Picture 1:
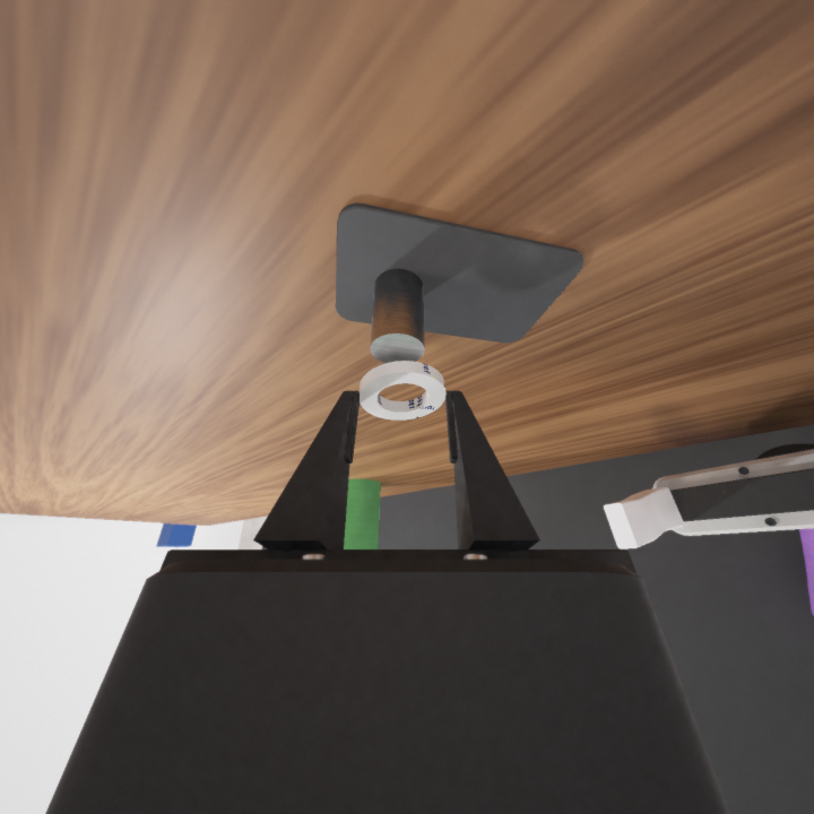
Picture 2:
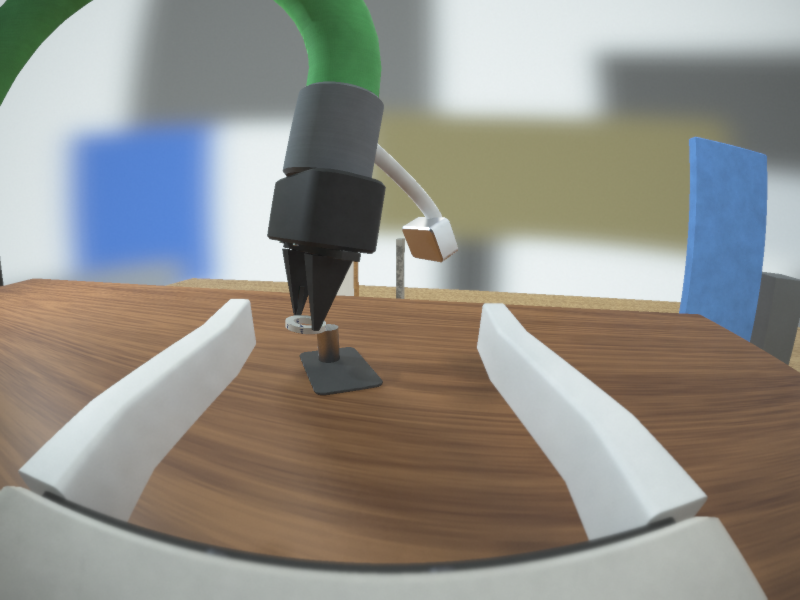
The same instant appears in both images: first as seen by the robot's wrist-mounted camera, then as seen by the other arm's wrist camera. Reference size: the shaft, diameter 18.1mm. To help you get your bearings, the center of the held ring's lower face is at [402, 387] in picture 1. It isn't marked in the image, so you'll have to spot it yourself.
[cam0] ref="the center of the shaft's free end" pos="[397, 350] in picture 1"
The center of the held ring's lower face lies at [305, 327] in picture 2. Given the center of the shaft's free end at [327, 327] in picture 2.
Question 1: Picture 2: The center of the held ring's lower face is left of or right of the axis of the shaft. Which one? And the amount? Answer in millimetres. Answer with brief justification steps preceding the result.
Leading end at [305, 327], shaft at [327, 327]
Gap along the axis ≈ 3.4 mm
Pushed straight on, it lands at [305, 331]
Its miss has a component of 22.0 px left
Scale that way ≈ 1.23 px/mm
Offset = 22.0 / 1.23 = 17.9 mm
So: Left, 17.9 mm
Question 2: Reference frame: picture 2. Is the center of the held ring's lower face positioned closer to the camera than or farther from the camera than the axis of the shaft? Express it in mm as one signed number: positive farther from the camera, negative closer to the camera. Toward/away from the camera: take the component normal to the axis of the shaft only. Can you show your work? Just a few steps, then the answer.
Picture 2: leading end at [305, 327], shaft at [327, 327]
Picture 1: leading end at [402, 387], shaft at [397, 350]
Let g be the gap along the axis, d the offset away from picture 2's camera, and s the offset to the right in picture 2
s ≈ -17.8 mm
In picture 2 it looks 0.6 mm out along the axis: 0.96 g + 0.3 d + 0.01 s = 0.6
In picture 1 it looks 2.1 mm across the axis (right is positive): -0.94 d + 0.33 s = 2.1
Solving: g = 3.5 mm, d = -8.5 mm
So: -8.5
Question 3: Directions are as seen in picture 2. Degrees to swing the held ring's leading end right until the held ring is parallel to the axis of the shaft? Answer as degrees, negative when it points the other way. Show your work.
Leading end at [305, 327]
10 mm back along its center line: [306, 315]
If it were straight, that would be at [304, 315]
The difference has a component of 1.7 px right
At about 1.26 px/mm, that's 1.7 / 1.26 = 1.3 mm
Its back end leans asin(1.3 / 10) = 7° that way, so its leading end points left
So: 7
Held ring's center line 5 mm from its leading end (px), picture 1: [402, 398]
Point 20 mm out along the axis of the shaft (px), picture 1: [396, 405]
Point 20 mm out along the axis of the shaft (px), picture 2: [326, 303]
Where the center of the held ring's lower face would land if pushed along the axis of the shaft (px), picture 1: [402, 379]
